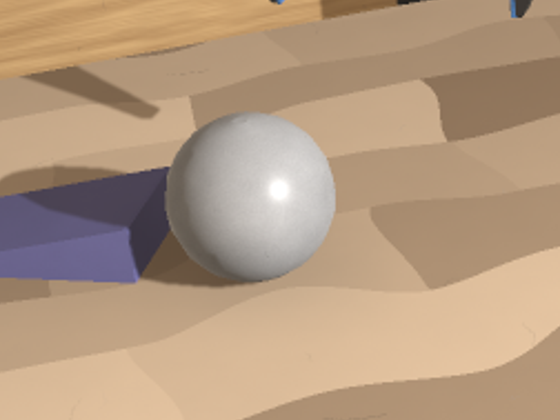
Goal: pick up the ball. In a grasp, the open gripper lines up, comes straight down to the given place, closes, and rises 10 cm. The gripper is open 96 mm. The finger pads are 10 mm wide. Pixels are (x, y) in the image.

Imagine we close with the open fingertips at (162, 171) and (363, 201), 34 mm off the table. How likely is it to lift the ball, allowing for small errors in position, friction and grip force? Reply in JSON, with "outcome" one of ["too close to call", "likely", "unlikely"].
{"outcome": "likely"}
